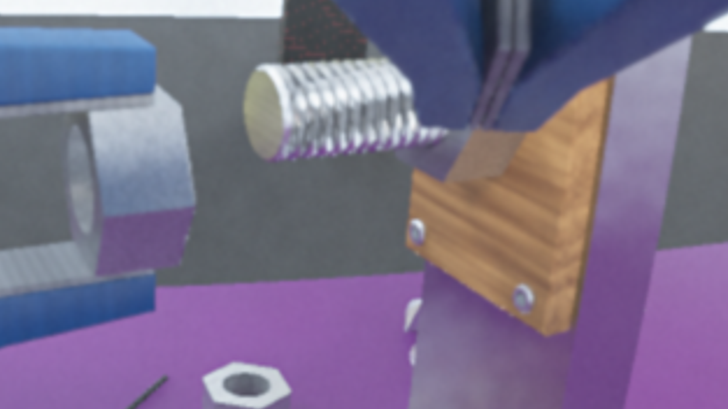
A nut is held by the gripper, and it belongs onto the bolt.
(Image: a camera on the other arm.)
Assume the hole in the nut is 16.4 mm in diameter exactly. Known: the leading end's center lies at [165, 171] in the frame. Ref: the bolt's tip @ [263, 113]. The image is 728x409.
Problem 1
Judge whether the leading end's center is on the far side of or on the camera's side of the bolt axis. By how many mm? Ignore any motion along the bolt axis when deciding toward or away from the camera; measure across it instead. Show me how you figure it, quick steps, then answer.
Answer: Leading end at [165, 171], bolt at [263, 113]
Gap along the axis ≈ 16.6 mm
Pushed straight on, it lands at [260, 161]
Its miss has a component of 7.1 px away from the camera
Scale that way ≈ 2.67 px/mm
Offset = 7.1 / 2.67 = 2.7 mm
=> 2.7 mm to the far side

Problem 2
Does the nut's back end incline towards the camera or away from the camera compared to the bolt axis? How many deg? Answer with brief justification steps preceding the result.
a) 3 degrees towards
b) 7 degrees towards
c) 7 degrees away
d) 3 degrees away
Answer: Leading end at [165, 171]
10 mm back along its center line: [102, 177]
If it were straight, that would be at [103, 176]
The difference has a component of 1.0 px away from the camera
At about 1.83 px/mm, that's 1.0 / 1.83 = 0.5 mm
Its back end leans asin(0.5 / 10) = 3° that way, so its leading end points towards the camera
=> d

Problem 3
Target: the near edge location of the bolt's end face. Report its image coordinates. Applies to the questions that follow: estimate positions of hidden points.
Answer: [283, 111]

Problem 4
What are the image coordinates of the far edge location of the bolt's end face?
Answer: [244, 116]

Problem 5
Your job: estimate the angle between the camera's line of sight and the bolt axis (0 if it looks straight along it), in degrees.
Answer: 64

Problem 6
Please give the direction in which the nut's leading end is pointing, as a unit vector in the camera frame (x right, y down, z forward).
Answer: [0.86, -0.07, 0.50]
